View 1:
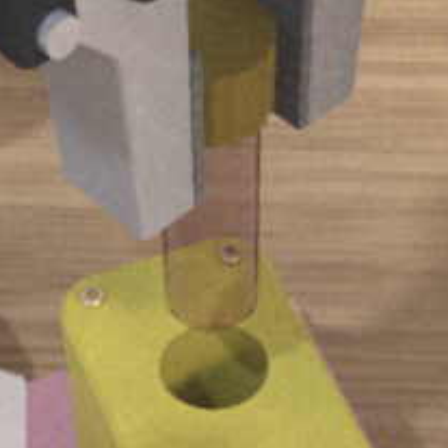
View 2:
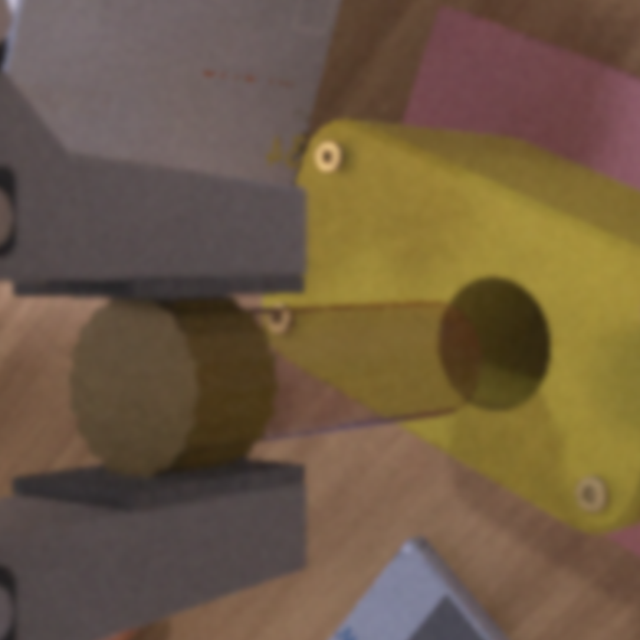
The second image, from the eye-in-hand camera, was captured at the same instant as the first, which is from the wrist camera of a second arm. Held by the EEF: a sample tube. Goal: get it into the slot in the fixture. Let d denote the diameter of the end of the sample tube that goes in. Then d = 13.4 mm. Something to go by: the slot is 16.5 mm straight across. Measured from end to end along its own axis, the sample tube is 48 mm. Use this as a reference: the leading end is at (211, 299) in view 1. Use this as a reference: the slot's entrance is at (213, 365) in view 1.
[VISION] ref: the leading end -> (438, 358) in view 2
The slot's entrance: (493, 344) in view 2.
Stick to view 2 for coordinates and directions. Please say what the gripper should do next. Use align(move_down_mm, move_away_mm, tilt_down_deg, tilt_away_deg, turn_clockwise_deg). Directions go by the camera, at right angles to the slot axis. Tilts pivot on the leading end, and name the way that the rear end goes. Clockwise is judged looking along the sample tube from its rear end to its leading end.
align(-1.1, 1.1, 0, 0, 0)
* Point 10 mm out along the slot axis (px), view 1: (212, 321)
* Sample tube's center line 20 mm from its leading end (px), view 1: (209, 199)
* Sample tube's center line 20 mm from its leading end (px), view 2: (326, 368)
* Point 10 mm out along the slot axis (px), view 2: (445, 348)
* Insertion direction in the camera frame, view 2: [0.60, 0.00, 0.80]
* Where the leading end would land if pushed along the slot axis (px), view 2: (501, 352)
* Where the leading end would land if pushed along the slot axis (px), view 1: (213, 358)
